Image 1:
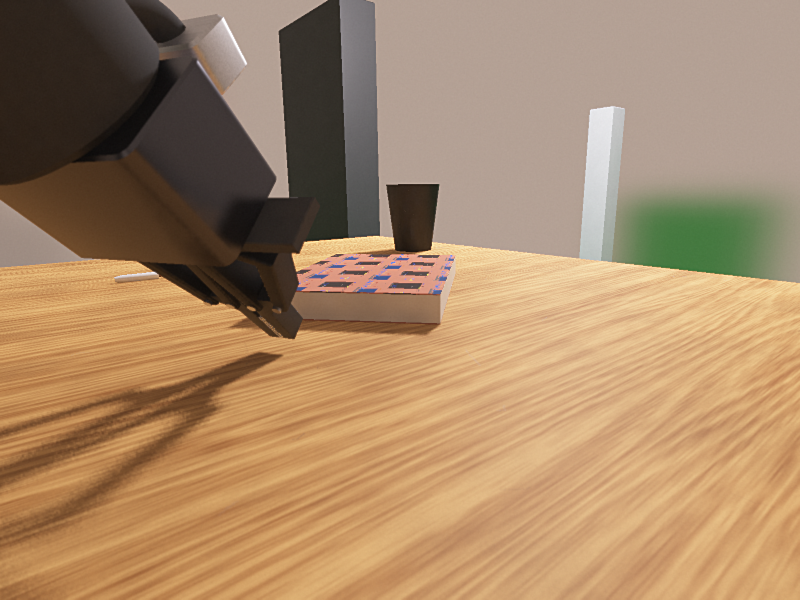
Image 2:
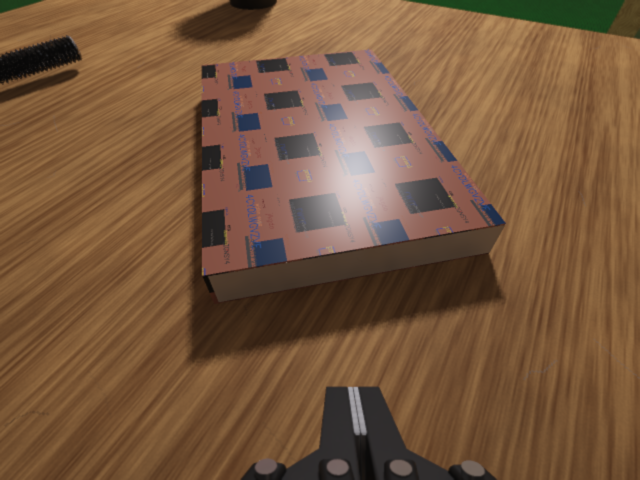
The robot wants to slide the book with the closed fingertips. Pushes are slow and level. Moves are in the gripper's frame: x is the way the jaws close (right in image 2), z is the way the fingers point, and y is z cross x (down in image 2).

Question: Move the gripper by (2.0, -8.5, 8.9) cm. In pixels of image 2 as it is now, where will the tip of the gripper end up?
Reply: (378, 169)

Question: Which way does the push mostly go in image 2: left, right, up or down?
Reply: up

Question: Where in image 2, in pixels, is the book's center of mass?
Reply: (315, 139)

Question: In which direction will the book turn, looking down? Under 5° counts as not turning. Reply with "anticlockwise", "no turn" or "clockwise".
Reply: anticlockwise

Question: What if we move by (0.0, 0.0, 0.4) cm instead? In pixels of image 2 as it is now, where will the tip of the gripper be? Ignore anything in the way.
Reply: (351, 399)

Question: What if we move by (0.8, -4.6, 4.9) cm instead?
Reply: (363, 248)
